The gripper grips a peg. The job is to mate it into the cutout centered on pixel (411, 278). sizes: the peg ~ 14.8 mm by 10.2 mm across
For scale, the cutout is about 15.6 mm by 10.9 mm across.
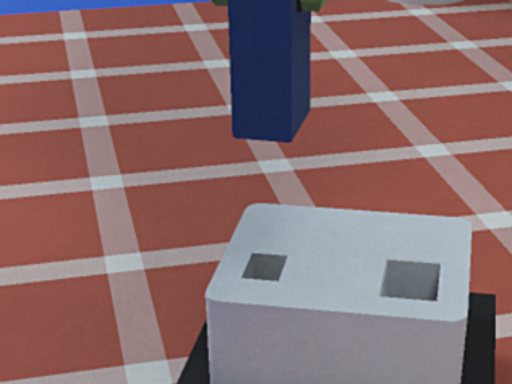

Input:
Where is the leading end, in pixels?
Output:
(272, 125)
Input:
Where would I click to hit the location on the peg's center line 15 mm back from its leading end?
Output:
(271, 38)
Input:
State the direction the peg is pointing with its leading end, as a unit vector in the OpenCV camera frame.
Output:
[0.00, 0.85, 0.53]
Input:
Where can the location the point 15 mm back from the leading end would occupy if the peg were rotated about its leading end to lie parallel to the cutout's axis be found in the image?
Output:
(271, 38)
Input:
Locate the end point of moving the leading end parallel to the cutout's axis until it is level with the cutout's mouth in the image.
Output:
(274, 306)
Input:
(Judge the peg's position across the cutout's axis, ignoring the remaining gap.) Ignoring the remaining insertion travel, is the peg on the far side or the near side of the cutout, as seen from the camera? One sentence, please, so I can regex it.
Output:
It is on the near side.
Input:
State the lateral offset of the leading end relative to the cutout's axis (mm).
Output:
29 mm
